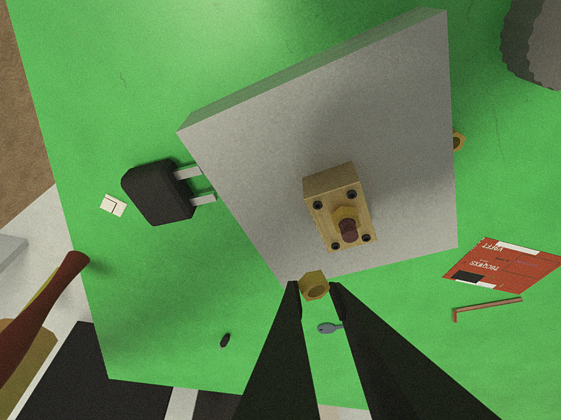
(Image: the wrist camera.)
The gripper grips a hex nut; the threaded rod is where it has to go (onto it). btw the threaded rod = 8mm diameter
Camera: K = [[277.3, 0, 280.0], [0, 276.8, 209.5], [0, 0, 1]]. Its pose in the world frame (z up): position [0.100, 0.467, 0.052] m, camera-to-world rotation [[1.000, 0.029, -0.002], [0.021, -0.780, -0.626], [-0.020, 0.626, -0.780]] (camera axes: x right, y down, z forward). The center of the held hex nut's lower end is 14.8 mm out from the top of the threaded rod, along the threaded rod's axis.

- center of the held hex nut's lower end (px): (310, 279)
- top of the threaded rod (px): (350, 237)
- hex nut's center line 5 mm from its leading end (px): (315, 288)
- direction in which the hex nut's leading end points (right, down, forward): [-0.31, -0.60, 0.74]
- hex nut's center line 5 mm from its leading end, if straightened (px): (311, 288)
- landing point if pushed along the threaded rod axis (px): (309, 255)
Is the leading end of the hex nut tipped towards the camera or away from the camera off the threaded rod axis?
towards
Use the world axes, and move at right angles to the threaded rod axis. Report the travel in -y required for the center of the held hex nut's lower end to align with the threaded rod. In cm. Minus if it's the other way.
-1.4
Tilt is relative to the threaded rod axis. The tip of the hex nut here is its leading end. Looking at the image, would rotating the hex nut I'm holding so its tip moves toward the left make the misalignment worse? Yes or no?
Yes
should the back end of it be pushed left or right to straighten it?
left
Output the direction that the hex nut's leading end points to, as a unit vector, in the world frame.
[-0.32, 0.00, -0.95]
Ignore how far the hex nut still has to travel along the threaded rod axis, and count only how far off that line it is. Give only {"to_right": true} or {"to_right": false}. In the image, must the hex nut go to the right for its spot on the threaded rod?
{"to_right": true}
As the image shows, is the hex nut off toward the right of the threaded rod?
No
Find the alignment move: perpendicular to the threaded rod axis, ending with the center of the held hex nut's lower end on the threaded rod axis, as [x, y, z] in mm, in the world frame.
[18.7, 13.9, 0.0]
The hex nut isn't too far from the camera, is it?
Yes, it is.
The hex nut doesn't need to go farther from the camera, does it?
No, it doesn't.
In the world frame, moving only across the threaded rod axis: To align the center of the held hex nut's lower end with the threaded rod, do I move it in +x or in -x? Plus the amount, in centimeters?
+x, 1.9 cm
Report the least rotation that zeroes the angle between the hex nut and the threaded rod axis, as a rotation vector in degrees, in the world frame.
[0, -19, 0]
